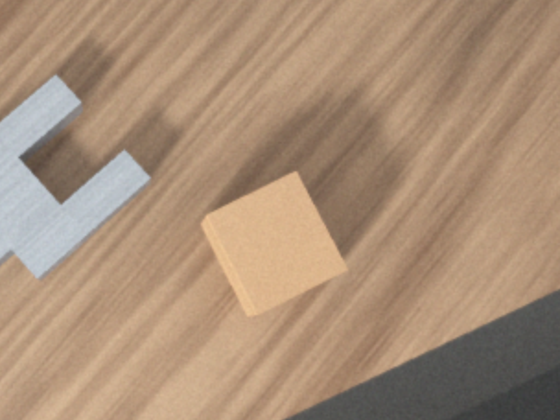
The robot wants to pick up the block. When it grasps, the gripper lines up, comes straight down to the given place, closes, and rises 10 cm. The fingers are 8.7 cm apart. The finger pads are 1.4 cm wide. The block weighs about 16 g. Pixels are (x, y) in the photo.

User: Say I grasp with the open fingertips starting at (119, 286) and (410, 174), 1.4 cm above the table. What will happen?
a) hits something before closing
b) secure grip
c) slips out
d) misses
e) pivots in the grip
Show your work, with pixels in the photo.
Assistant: Way in: clear.
The fingers overlap it by 0.8 cm from their tips.
Width at the pads: 2.7 cm
Once gripped, the pads press on it about 5° from head-on.
Weight: about 16 g
Center of mass: (270, 246), 0.5 cm horizontally from the middle of where it's gripped
The pads can hold that.
Answer: b
